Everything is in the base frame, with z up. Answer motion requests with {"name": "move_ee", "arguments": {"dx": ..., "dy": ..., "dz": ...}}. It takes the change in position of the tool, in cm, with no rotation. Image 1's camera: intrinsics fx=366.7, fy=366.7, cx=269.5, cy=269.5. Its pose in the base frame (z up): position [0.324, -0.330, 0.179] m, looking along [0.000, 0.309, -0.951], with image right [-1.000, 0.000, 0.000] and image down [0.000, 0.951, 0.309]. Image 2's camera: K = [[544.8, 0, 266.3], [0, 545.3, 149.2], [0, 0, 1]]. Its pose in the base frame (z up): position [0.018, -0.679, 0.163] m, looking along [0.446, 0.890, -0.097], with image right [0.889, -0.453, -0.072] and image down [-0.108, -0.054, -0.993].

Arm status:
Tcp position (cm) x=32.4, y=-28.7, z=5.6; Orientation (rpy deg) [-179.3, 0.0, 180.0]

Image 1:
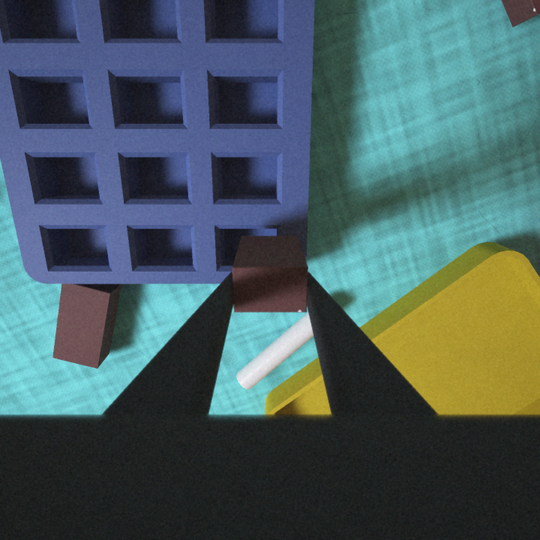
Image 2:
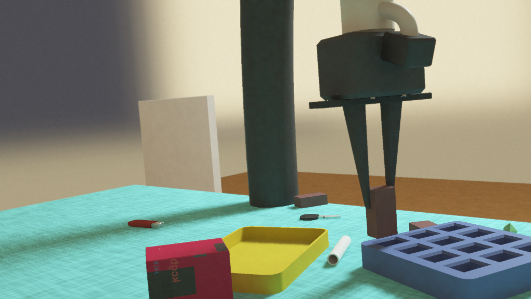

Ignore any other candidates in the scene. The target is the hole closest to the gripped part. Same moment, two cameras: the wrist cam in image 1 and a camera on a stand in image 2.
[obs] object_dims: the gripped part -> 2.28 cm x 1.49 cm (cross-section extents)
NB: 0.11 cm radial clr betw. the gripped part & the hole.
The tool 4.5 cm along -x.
{"name": "move_ee", "arguments": {"dx": -4.5, "dy": 0.0, "dz": 0.0}}
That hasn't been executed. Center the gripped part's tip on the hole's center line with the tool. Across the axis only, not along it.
{"name": "move_ee", "arguments": {"dx": 0.9, "dy": 0.0, "dz": 0.0}}
